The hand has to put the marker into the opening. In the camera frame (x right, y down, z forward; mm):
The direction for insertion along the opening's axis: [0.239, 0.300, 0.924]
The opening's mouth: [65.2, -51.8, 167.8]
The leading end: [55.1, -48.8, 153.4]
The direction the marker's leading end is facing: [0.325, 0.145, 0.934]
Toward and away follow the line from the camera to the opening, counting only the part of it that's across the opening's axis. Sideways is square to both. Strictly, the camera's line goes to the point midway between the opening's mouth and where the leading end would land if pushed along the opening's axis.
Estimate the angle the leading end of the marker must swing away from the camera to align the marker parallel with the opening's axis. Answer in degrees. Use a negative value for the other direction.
-10
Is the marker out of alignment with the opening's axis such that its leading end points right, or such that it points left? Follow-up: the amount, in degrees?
right, 3°
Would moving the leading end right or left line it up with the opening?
right
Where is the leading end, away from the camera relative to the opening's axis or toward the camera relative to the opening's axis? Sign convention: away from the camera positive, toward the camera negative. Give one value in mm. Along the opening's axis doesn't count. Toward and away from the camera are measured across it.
-8.8
